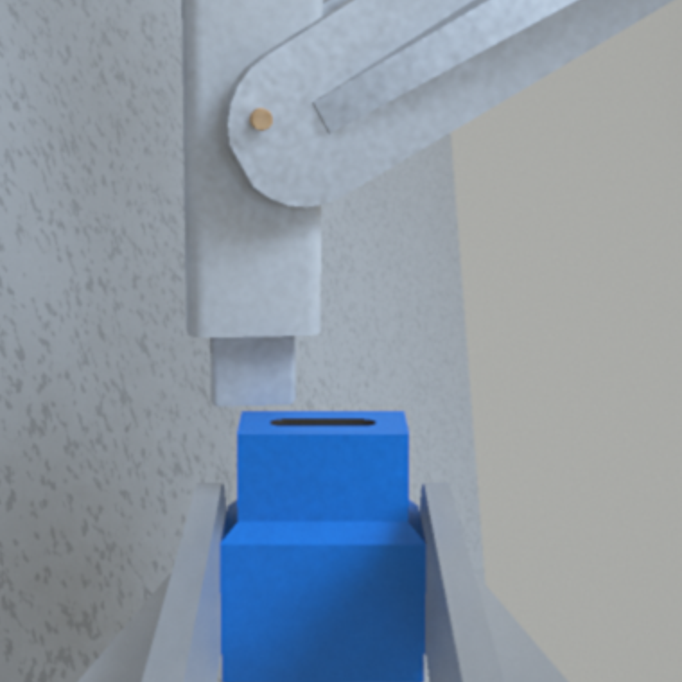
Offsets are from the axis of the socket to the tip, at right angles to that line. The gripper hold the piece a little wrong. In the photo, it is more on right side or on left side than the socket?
Left side
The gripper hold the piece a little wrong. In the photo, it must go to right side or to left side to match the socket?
Right side
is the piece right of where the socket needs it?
no
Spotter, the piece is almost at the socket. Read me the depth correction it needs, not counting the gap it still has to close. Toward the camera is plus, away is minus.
+3.9 mm
